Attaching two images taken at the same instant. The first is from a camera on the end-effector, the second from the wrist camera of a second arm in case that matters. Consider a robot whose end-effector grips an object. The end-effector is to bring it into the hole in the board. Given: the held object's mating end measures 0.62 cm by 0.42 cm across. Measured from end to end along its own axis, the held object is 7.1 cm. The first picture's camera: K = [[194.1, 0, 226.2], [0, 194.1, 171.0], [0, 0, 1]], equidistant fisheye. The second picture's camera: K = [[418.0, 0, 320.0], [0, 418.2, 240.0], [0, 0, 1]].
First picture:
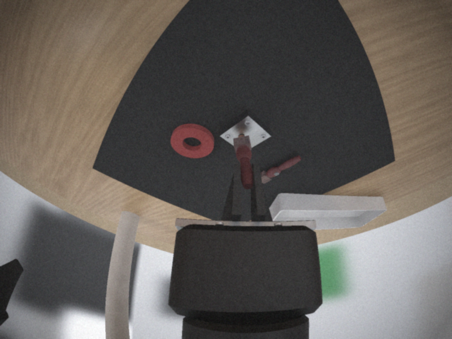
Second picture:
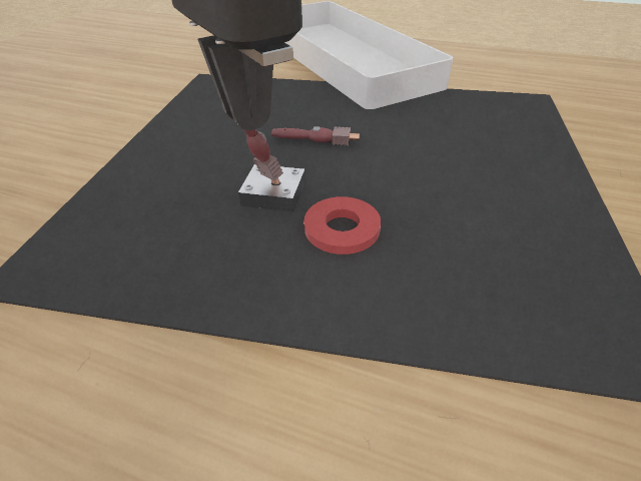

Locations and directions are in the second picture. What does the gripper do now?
Tilt the object's back end 16° right and 5° away from the camera, pivoting on its tip. Twist it 32° counterclockwise, as seen from its back end. Then slide it straight in.
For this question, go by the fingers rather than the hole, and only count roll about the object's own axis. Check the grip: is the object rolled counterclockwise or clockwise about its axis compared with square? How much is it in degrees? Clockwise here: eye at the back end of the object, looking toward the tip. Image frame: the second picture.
Hard to tell from this view: somewhere between 15° clockwise and 24° counterclockwise. I'd look again from closer, or from another side.
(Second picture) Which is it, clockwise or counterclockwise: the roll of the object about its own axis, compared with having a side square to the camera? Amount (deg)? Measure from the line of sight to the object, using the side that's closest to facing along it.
Can't tell exactly from this view: somewhere between 4° clockwise and 40° counterclockwise. I'd look again from closer, or from another side.
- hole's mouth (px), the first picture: (241, 136)
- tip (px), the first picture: (241, 136)
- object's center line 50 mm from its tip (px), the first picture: (245, 167)
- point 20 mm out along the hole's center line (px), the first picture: (241, 151)
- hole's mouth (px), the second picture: (275, 183)
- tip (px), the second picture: (276, 182)
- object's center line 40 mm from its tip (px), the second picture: (252, 134)
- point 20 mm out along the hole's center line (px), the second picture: (273, 157)
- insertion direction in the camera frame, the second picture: [0.02, 0.73, 0.68]
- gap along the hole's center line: 0.8 mm
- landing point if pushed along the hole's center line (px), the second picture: (276, 183)
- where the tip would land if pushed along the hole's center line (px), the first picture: (241, 136)
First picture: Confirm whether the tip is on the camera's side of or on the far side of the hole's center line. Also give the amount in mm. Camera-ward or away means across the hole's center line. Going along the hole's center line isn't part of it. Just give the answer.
far side, 0.2 mm
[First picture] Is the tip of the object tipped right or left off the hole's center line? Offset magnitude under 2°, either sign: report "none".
left
